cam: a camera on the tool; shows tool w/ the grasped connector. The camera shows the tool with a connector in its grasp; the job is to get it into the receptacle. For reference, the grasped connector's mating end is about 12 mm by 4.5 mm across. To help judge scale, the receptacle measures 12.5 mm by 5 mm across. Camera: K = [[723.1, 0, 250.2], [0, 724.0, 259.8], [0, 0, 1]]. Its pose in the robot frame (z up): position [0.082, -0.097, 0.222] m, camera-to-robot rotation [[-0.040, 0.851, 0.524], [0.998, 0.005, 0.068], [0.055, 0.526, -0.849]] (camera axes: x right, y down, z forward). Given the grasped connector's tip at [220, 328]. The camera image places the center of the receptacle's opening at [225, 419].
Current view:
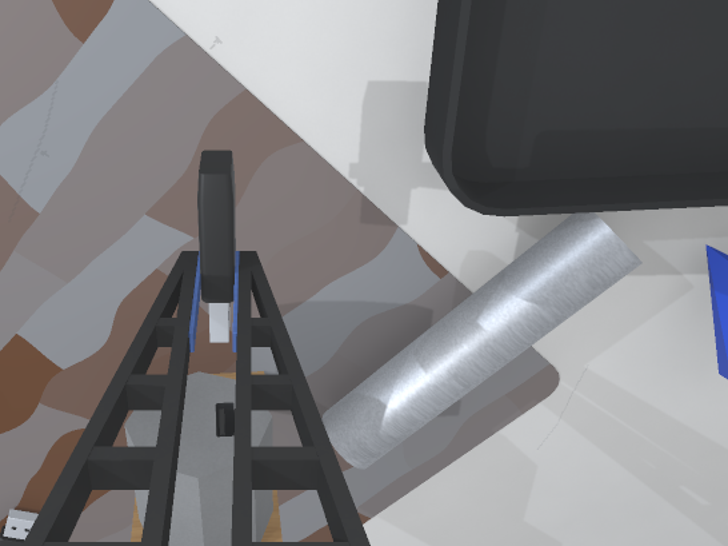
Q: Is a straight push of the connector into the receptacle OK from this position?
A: No. Turn the connector 3.1° counterclockwise, as seen from its back end. Then push it straight in.
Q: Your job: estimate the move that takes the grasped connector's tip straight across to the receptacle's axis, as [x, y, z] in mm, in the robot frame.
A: [0.0, 0.0, 0.2]
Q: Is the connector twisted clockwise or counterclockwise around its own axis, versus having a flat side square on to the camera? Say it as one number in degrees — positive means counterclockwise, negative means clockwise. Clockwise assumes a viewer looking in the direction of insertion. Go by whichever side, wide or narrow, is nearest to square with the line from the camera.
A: -3.0
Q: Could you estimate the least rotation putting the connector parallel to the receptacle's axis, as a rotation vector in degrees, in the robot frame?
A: [0, 1, 1]
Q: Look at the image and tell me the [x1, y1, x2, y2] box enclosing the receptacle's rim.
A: [215, 402, 235, 437]
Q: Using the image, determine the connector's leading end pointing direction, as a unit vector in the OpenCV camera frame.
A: [0.00, 0.86, 0.51]
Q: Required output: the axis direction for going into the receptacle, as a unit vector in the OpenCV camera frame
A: [0.02, 0.85, 0.53]
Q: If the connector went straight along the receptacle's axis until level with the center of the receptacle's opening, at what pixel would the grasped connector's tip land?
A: [225, 418]
